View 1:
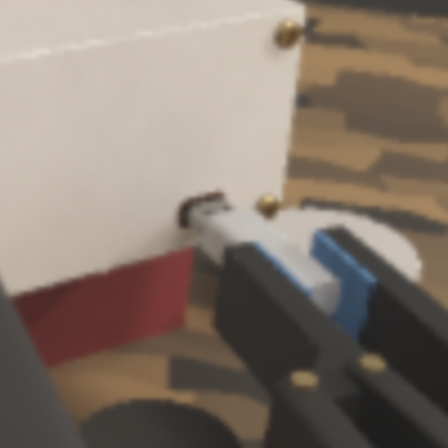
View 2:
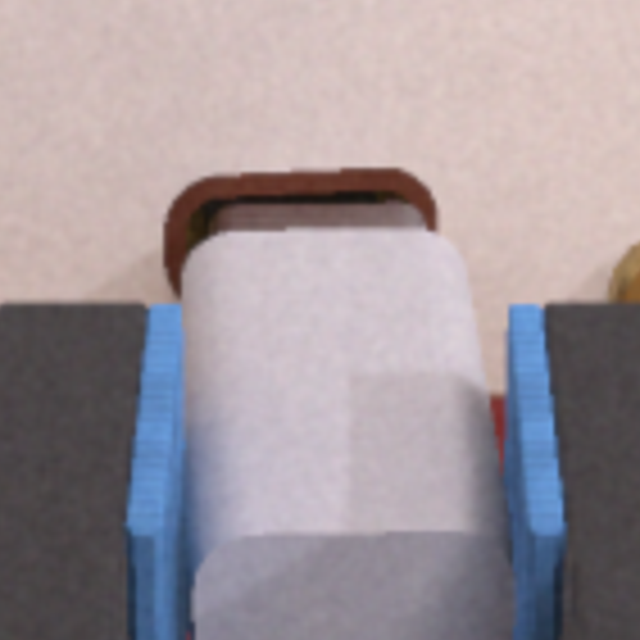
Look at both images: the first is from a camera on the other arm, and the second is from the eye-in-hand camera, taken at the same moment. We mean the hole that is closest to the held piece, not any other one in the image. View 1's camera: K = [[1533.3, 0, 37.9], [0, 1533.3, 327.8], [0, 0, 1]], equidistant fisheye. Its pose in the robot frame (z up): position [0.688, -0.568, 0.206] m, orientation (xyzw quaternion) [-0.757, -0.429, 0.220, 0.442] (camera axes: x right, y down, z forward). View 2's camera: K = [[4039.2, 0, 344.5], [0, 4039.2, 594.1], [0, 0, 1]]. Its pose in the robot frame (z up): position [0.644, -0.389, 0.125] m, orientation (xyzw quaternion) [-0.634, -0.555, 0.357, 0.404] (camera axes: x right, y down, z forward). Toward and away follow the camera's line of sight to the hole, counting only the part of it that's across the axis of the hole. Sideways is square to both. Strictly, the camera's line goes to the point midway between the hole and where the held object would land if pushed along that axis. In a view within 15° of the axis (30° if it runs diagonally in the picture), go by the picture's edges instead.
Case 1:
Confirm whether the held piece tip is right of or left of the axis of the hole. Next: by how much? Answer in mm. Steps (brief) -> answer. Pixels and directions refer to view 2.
Leading end at x=317, y=244, hole at x=301, y=241
Gap along the axis ≈ 0.7 mm
Pushed straight in, it lands at x=315, y=239
Its miss has a component of 13.6 px right
Scale that way ≈ 19.87 px/mm
Offset = 13.6 / 19.87 = 0.7 mm
=> 0.7 mm right

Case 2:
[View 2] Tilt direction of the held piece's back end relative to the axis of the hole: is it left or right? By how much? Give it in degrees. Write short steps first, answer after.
Leading end at x=317, y=244
30 mm back along its center line: x=342, y=508
If it were straight, that would be at x=402, y=476
The difference has a component of 67.3 px left
At about 22.96 px/mm, that's 67.3 / 22.96 = 2.9 mm
Its back end leans asin(2.9 / 30) = 6° that way, so its leading end points right
=> 6° left

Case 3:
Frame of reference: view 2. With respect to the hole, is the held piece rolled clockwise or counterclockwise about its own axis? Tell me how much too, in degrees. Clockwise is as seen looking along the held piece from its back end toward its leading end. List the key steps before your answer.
Across its leading end, its midline runs from x=207, y=245 to x=425, y=242
Matched to the hole, that would run from x=207, y=245 to x=425, y=242
So it's rolled about 0°
=> 0°

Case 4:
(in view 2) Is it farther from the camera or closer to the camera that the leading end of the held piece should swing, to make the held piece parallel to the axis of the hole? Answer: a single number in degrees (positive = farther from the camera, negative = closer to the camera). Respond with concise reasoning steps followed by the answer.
If it were straight, the held piece would be seen about 21° from end-on
It's seen about 23° from end-on
Its back end leans 23 - 21 = 2° farther from the camera, so its leading end points closer to the camera
=> 2

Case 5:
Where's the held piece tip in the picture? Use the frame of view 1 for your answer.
x=205, y=210

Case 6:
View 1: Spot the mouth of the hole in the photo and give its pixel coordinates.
x=201, y=209

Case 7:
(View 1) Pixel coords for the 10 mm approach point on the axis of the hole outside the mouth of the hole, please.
x=229, y=228

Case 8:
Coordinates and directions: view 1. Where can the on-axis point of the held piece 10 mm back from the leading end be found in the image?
x=229, y=230

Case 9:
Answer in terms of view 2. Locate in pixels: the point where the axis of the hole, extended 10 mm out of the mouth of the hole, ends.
x=326, y=311

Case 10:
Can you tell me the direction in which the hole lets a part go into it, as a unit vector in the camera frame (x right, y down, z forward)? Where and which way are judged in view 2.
[-0.13, -0.41, 0.90]

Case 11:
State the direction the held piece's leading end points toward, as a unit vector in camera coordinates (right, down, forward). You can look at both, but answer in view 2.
[-0.04, -0.46, 0.89]

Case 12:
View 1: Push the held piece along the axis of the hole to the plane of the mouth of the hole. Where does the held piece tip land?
x=203, y=208

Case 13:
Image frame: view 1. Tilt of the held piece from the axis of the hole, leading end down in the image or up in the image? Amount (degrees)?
5° up

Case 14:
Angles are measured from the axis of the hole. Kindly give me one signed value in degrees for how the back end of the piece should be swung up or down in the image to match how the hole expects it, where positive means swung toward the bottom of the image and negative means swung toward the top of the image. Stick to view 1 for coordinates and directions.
-5°
